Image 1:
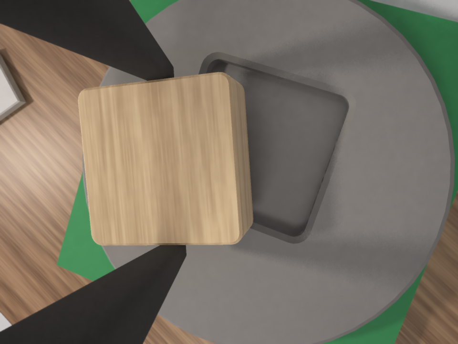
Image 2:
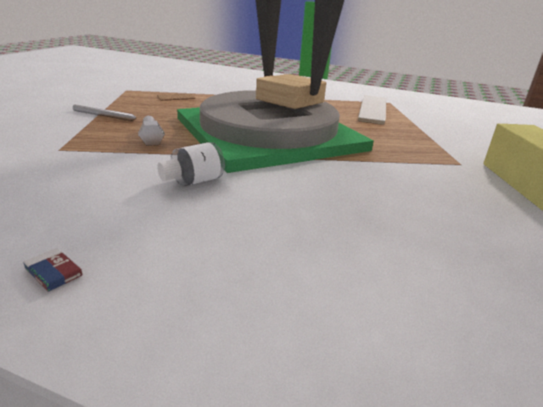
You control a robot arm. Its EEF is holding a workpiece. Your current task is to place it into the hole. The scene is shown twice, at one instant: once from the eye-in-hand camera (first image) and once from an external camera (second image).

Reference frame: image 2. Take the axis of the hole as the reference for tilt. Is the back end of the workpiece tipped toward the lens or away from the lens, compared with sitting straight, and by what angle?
Away from the lens, 2°
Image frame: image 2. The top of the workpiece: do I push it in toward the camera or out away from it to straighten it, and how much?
In toward the camera, 2 degrees
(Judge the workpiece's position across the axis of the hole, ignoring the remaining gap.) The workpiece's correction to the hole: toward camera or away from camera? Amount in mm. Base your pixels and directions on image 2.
Toward camera, 23.3 mm.
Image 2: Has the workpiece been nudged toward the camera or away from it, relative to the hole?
Away from it
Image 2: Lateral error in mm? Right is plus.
14.6 mm
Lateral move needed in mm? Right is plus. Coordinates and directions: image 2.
-14.6 mm
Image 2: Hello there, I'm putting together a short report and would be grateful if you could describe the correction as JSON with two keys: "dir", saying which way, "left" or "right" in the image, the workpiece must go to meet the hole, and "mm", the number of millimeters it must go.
{"dir": "left", "mm": 14.6}
